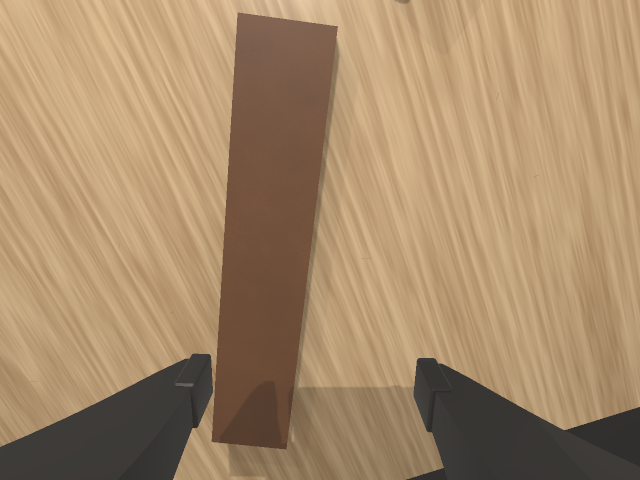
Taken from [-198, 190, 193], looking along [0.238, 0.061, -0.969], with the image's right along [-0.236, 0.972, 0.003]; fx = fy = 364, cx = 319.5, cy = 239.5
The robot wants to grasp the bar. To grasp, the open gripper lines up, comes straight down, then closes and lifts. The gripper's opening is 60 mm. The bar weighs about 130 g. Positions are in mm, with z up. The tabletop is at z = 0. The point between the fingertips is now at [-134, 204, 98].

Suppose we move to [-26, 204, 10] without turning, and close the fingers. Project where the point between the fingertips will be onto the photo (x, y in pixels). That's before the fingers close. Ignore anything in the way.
[274, 439]

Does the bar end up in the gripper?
No
